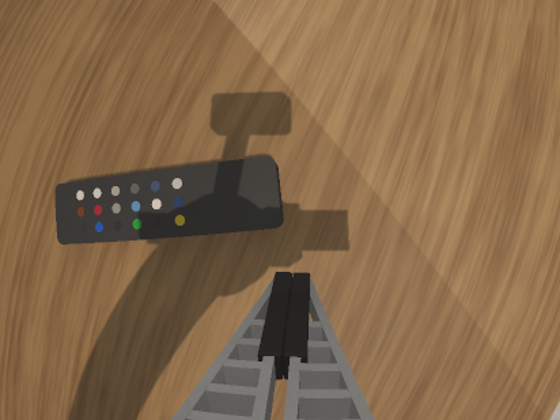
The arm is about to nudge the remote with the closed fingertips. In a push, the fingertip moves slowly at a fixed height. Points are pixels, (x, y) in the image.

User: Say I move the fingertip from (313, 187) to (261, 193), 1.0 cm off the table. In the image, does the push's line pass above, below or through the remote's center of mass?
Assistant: Through it

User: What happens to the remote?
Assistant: It slides along with almost no turn.
